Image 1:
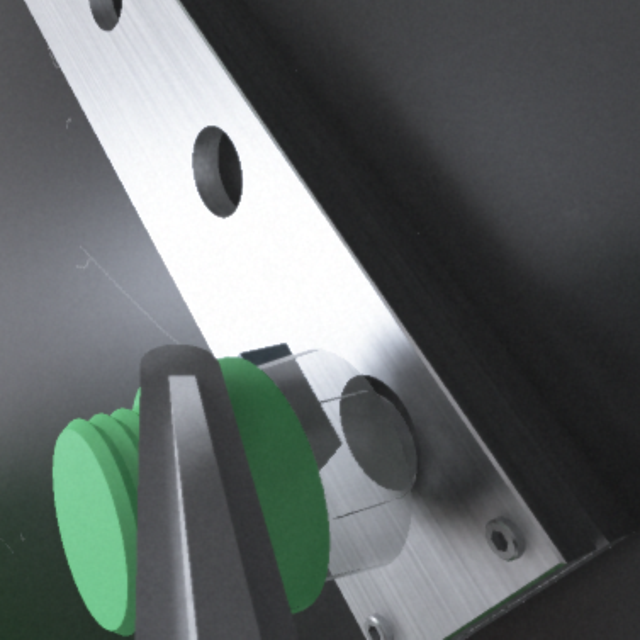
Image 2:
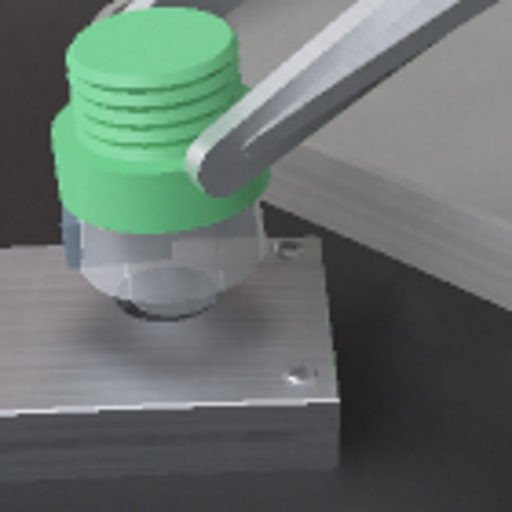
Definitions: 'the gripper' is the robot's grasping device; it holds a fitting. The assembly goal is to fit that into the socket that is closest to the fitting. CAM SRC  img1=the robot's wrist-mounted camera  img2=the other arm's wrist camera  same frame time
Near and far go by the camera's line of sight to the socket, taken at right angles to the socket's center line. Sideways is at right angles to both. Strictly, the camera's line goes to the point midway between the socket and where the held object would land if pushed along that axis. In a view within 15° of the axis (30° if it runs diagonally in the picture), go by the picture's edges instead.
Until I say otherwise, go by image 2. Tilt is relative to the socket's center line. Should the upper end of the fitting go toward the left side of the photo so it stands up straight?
No
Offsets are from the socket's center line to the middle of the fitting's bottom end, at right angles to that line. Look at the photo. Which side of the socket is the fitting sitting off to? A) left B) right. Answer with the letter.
B
